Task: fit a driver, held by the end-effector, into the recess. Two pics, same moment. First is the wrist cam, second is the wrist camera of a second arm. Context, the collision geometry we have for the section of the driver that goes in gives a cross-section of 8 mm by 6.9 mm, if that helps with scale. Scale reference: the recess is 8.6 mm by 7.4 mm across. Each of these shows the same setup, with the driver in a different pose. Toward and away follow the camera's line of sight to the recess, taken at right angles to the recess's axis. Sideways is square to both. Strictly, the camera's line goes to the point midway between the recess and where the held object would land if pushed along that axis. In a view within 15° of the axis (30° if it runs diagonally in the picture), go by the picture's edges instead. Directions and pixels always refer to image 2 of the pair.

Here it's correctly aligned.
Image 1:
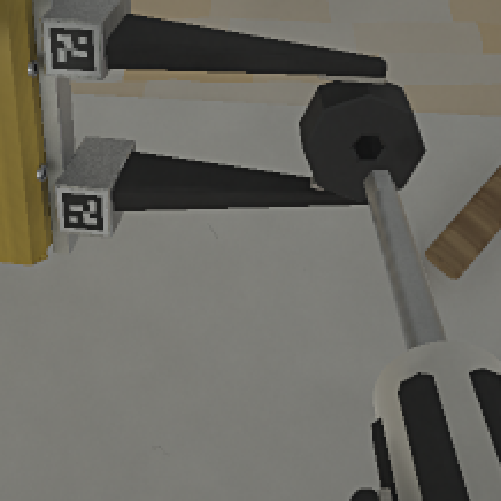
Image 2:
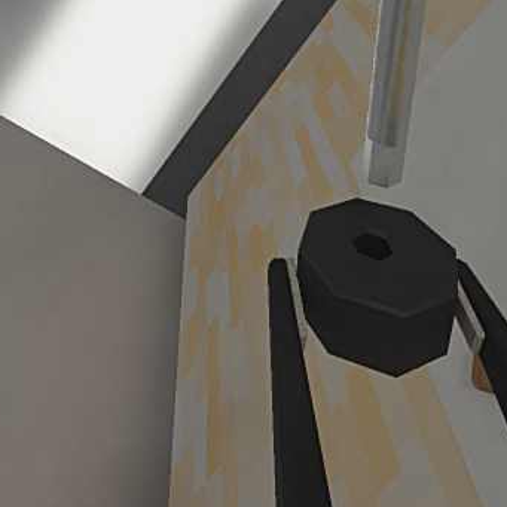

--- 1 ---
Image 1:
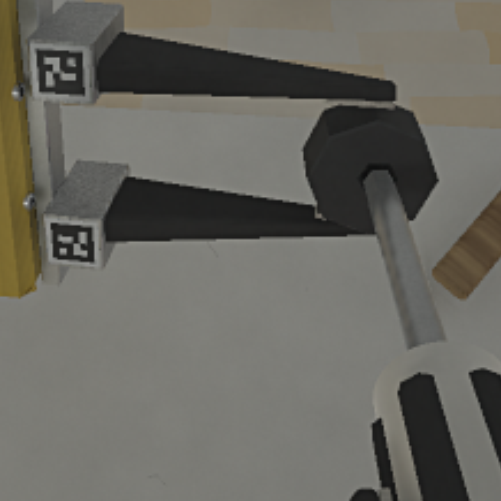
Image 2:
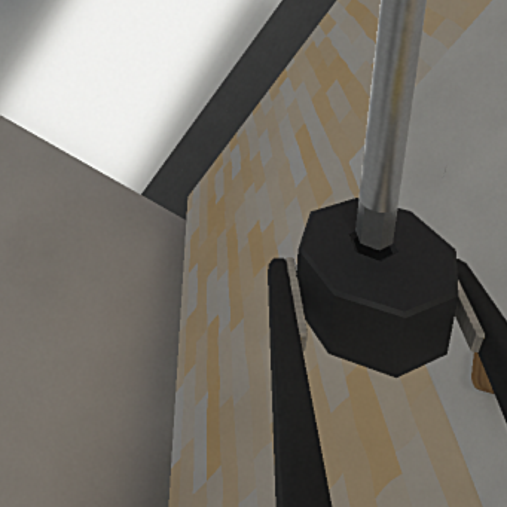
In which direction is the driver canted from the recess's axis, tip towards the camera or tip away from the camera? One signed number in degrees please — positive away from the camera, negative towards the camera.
0

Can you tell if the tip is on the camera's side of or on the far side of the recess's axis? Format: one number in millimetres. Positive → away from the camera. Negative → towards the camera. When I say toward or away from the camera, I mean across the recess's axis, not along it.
0
